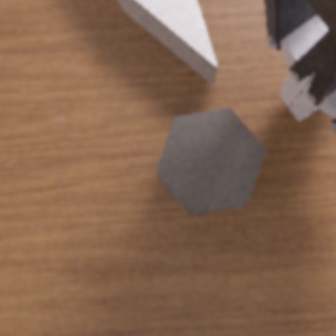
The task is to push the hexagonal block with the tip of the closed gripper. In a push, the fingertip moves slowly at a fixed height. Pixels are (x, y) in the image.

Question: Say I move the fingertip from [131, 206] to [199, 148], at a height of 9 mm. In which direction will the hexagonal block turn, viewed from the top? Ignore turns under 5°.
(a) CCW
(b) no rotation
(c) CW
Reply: c
